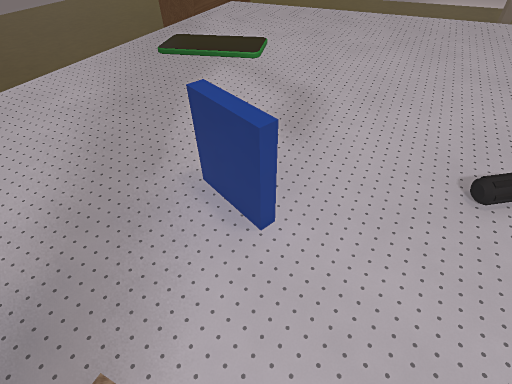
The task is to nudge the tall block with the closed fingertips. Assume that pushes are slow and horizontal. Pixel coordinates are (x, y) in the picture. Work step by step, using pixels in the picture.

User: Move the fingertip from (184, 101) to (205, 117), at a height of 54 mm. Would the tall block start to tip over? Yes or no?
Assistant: Center of mass: (232, 156)
The push is 54 mm up, and the edge of the base is 34 mm past the center of mass.
Tipping takes table friction over about 0.6, and most tables have less.
Answer: No
